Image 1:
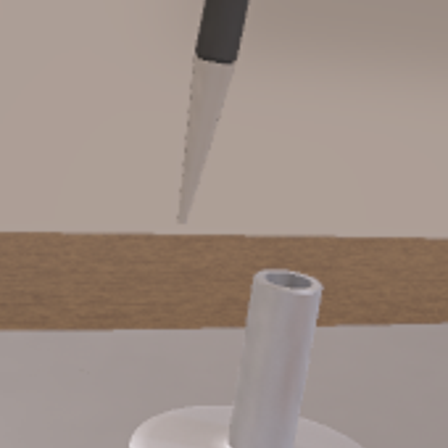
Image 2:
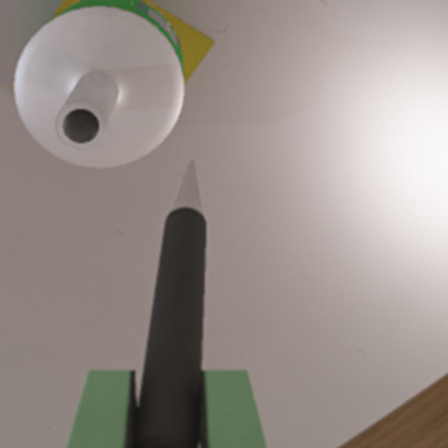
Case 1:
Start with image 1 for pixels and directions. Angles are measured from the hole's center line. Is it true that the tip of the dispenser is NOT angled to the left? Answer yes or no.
no
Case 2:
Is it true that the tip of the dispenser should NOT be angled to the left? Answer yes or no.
yes
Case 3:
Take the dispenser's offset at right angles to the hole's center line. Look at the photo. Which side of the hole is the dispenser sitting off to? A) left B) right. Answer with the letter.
A
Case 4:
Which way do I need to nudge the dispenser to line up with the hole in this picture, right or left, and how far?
Right, 26 mm
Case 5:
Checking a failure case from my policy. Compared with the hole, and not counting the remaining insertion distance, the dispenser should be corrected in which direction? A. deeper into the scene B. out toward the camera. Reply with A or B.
B
